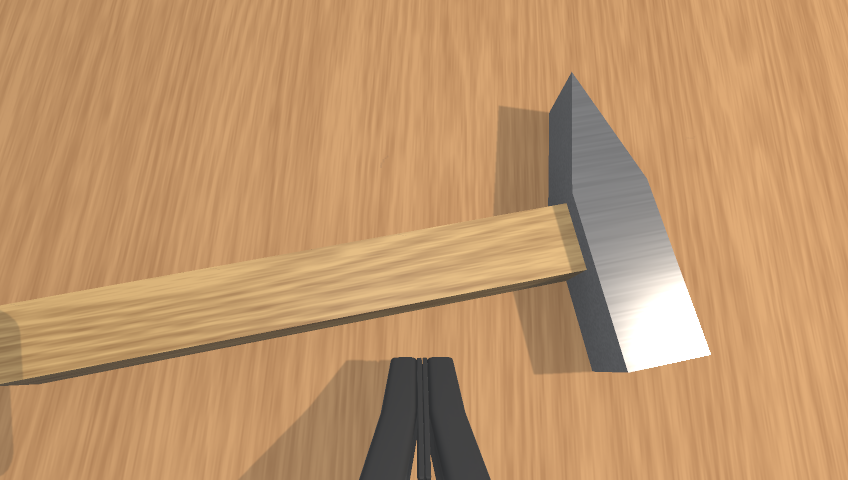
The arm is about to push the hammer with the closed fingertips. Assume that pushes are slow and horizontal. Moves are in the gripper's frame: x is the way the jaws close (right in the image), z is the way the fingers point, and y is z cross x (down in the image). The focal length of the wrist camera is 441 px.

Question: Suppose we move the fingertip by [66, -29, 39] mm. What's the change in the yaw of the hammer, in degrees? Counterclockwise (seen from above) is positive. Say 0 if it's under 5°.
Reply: 0

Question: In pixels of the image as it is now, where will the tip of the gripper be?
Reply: [621, 218]

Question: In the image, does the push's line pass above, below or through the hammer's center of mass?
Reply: Through it
